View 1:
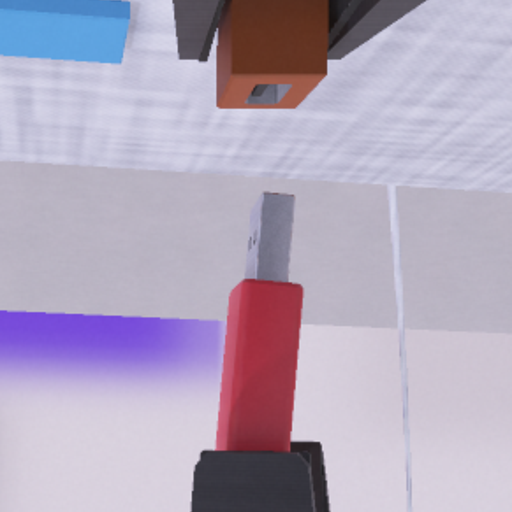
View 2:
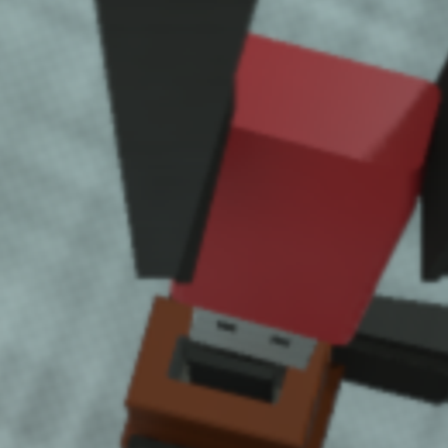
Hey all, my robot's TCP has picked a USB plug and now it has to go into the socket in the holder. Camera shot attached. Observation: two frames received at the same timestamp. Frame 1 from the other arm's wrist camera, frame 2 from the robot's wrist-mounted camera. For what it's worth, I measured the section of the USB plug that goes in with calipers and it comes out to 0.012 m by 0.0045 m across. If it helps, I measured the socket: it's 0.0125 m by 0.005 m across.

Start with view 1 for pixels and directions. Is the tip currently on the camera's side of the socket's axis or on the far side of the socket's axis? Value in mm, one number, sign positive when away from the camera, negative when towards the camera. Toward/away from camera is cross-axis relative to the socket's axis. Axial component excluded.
-3.0
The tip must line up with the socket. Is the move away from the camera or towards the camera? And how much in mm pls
Away, 3.0 mm
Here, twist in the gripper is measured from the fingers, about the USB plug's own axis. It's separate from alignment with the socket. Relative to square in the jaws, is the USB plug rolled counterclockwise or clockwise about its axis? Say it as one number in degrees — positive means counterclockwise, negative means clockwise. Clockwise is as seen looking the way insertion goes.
-16
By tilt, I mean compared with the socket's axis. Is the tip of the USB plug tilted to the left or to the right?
The tip is tilted to the right.
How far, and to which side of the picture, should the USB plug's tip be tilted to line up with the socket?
5° to the left
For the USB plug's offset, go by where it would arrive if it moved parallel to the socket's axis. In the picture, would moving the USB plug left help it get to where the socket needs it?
Yes
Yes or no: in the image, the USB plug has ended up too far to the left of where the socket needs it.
No
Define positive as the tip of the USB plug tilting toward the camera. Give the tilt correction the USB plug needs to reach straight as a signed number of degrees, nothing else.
7
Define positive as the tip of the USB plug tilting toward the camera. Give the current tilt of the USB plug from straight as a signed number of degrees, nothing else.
-7
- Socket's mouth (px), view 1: (267, 94)
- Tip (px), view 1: (272, 202)
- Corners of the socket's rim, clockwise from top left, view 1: (256, 84), (293, 84), (277, 103), (243, 103)
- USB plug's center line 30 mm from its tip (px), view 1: (252, 417)
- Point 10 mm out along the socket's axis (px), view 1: (266, 165)
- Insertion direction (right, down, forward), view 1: [0.00, -1.00, -0.04]
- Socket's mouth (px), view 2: (227, 369)
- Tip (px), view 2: (252, 334)
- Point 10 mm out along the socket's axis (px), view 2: (224, 341)
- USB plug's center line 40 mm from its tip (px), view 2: (317, 133)
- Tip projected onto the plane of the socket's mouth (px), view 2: (253, 378)
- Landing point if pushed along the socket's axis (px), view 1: (272, 89)
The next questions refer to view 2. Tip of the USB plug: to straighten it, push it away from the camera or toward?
Away
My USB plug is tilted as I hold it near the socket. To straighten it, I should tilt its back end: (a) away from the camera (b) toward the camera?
b
